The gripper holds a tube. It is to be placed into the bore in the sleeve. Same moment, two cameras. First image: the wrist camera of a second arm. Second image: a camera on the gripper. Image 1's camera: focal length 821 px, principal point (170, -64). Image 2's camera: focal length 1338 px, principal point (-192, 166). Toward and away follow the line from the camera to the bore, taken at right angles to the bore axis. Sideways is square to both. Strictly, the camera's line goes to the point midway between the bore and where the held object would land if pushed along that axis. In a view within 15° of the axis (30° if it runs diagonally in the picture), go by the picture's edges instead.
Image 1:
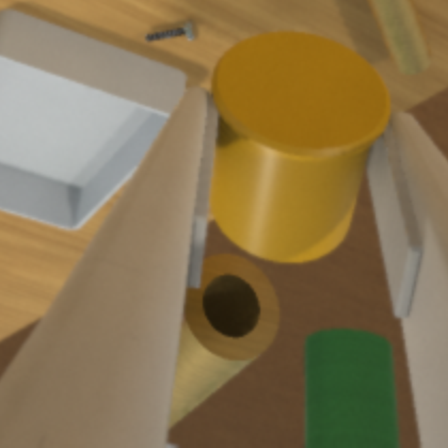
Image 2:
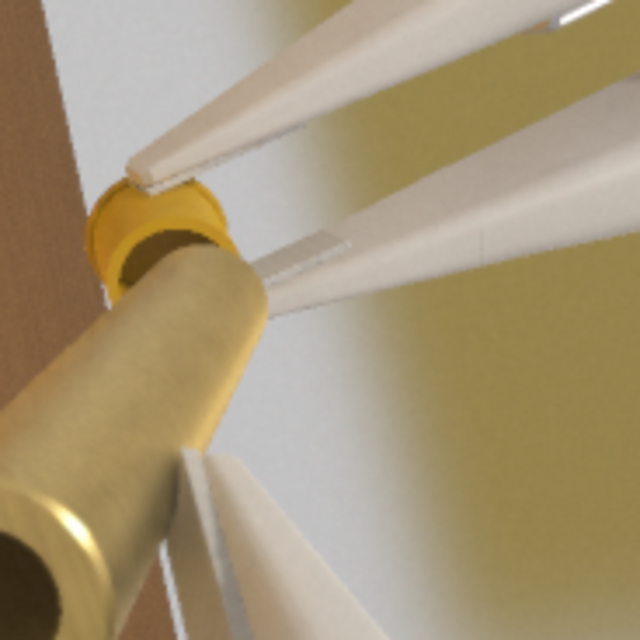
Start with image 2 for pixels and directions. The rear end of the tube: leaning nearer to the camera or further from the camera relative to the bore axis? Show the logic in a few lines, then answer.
Tip at (203, 305)
50 mm back along its center line: (141, 389)
If it were straight, that would be at (279, 467)
The difference has a component of 108.9 px nearer to the camera
At about 8.33 px/mm, that's 108.9 / 8.33 = 13.1 mm
Its rear end leans asin(13.1 / 50) = 15° that way, so its tip points further from the camera
Answer: nearer

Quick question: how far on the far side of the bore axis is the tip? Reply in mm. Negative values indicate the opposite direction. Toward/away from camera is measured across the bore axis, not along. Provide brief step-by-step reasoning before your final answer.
Image 2: tip at (203, 305), bore at (175, 281)
Image 1: tip at (231, 305), bore at (279, 200)
Let g be the gap along the axis, d the offset away from image 2's camera, and s the offset to the right in image 2
s ≈ 2.5 mm
In image 2 it looks 4.7 mm out along the axis: 0.36 g + 0.93 d - 0.01 s = 4.7
In image 1 it looks 19.0 mm out along the axis: 0.65 g - 0.06 d + 0.76 s = 19.0
Solving: g = 25.9 mm, d = -4.9 mm
Answer: -4.9

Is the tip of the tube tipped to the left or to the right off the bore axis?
right

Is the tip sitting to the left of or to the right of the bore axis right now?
right
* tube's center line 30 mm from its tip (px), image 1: (183, 353)
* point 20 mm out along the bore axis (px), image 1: (265, 277)
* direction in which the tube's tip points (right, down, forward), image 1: [0.27, -0.65, -0.71]
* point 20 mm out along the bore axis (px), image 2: (194, 326)
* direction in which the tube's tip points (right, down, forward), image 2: [0.41, -0.10, 0.91]
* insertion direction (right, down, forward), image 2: [0.12, -0.26, 0.96]
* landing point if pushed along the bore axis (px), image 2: (177, 249)
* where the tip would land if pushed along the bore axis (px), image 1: (246, 207)
